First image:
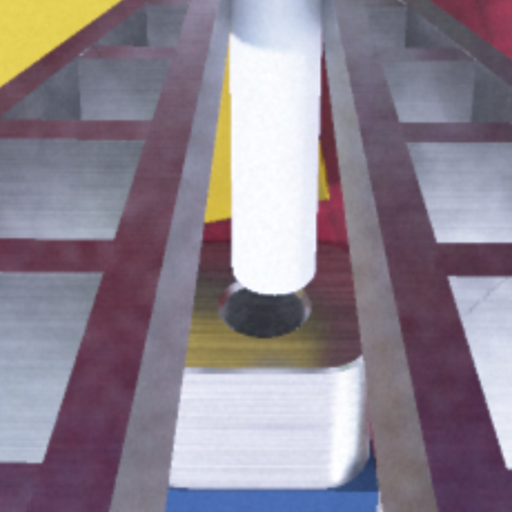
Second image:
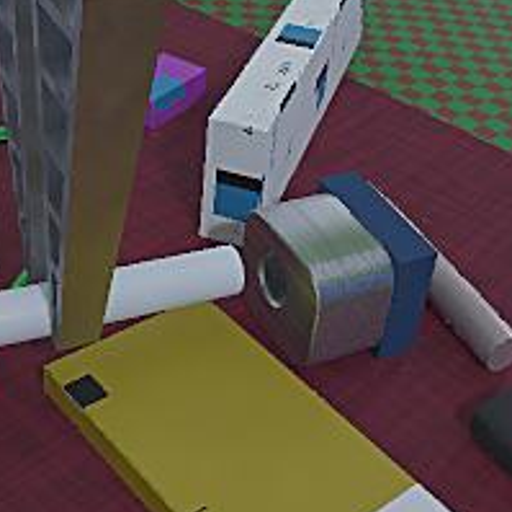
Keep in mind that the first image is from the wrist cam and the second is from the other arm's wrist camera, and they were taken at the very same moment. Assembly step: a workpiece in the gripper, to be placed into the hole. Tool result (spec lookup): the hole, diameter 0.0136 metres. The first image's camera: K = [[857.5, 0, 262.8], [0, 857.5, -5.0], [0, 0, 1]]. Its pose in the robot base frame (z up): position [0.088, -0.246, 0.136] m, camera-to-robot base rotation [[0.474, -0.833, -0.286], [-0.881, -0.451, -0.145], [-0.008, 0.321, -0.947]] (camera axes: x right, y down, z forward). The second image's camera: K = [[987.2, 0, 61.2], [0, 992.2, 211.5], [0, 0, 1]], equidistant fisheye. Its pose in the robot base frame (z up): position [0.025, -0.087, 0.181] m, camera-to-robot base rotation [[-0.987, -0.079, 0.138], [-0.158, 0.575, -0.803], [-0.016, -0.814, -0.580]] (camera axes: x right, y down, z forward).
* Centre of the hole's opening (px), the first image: [264, 305]
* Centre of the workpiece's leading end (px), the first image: [274, 266]
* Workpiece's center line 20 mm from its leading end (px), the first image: [274, 154]
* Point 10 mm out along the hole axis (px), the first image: [264, 254]
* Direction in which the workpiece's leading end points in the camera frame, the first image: [0.00, 0.93, 0.36]
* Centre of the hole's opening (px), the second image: [272, 279]
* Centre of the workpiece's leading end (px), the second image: [232, 269]
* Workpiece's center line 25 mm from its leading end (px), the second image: [142, 288]
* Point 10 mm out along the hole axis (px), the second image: [239, 288]
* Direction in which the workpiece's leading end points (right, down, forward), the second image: [0.95, -0.17, 0.28]
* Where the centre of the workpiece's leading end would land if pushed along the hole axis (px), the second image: [272, 259]
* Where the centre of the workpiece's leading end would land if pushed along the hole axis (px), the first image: [273, 328]

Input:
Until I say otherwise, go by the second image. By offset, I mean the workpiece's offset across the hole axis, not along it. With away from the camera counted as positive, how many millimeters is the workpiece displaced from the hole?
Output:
-2.7 mm

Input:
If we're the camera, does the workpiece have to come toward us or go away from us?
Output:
away from us

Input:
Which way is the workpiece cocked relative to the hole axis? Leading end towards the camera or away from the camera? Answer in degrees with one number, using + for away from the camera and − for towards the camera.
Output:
1

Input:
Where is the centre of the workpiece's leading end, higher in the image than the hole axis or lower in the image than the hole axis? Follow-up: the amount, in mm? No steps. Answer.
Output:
5.1 mm higher

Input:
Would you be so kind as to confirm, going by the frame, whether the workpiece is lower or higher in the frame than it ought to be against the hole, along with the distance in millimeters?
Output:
Higher, 5.1 mm

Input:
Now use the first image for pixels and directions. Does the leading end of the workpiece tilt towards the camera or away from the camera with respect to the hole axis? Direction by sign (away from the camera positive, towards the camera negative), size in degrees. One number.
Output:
2

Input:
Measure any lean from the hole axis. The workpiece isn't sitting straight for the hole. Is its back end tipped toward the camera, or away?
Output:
Toward
